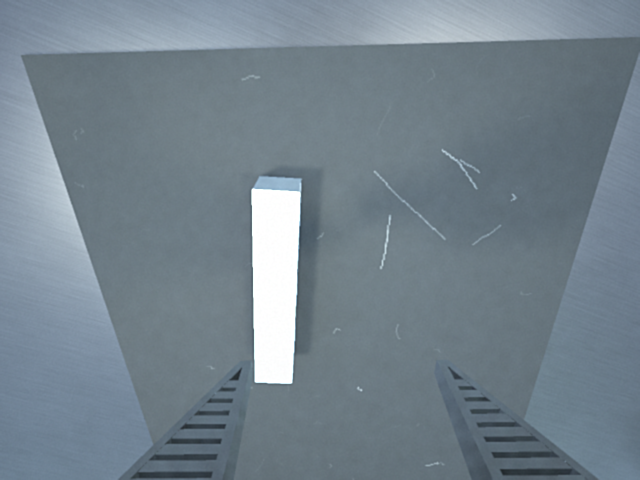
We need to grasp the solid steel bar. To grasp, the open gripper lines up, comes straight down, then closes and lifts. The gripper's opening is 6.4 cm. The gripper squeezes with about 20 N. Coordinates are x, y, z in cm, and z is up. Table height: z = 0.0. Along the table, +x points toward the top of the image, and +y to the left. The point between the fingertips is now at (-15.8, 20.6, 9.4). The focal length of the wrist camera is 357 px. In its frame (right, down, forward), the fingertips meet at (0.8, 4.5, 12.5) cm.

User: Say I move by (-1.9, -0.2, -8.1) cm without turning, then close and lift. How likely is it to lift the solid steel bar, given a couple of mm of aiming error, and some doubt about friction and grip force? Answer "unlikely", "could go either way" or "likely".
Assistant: unlikely

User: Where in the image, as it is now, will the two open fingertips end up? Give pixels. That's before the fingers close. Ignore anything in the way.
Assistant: (281, 286) and (391, 286)

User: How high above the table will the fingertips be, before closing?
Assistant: 1.3 cm

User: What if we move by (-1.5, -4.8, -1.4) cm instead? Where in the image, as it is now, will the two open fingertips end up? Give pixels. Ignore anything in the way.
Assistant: (380, 367) and (537, 367)

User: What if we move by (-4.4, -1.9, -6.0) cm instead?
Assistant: (310, 345) and (425, 345)
